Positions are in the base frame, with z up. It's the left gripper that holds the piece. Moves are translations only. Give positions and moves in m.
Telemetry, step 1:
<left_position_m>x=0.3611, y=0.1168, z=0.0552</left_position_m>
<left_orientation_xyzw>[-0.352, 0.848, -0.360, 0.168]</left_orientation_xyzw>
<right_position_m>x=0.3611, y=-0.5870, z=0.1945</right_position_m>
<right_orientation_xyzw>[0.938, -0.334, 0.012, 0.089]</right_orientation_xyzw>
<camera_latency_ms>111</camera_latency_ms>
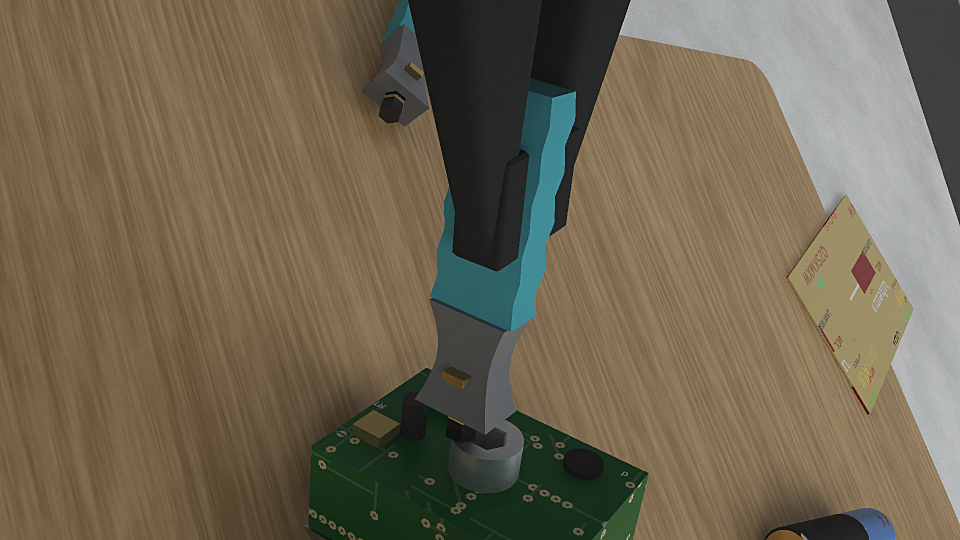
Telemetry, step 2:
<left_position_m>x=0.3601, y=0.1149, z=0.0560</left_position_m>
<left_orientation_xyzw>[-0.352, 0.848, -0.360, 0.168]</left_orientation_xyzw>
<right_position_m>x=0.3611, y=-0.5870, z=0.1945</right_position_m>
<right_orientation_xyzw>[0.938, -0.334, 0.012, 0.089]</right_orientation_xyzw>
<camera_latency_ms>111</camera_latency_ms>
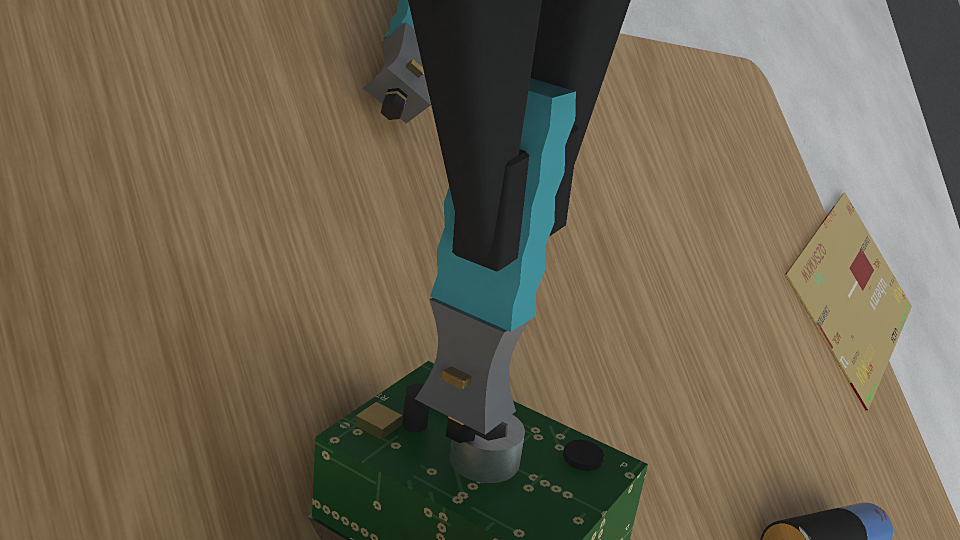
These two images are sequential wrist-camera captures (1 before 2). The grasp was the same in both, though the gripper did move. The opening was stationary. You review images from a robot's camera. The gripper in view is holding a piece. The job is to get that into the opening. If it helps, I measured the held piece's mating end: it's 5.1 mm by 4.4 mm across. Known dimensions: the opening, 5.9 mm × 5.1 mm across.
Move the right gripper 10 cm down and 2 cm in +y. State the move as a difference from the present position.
x=0.0000, y=0.0200, z=-0.1000

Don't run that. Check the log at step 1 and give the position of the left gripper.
x=0.3611, y=0.1168, z=0.0552
